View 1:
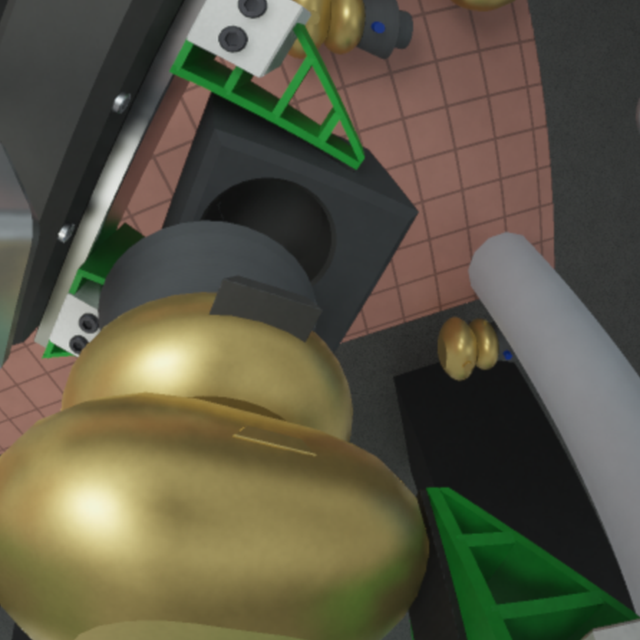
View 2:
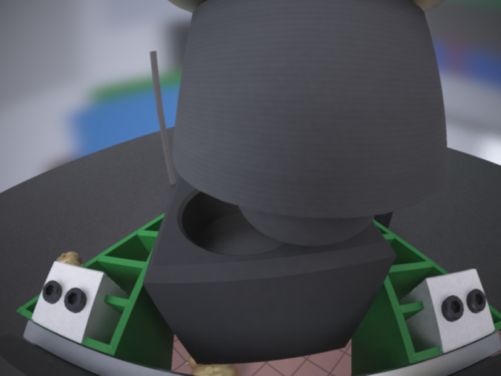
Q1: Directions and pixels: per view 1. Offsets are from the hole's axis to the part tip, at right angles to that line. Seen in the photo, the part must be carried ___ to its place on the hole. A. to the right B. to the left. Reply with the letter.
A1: A
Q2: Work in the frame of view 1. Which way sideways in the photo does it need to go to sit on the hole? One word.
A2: right
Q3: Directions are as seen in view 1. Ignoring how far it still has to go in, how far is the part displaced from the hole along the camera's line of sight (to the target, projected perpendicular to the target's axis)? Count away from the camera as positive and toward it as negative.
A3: +6.3 mm
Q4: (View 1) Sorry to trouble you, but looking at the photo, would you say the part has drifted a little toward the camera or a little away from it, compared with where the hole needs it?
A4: away
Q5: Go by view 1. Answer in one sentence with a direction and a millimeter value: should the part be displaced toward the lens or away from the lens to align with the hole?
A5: It should be displaced 6.3 mm toward the lens.
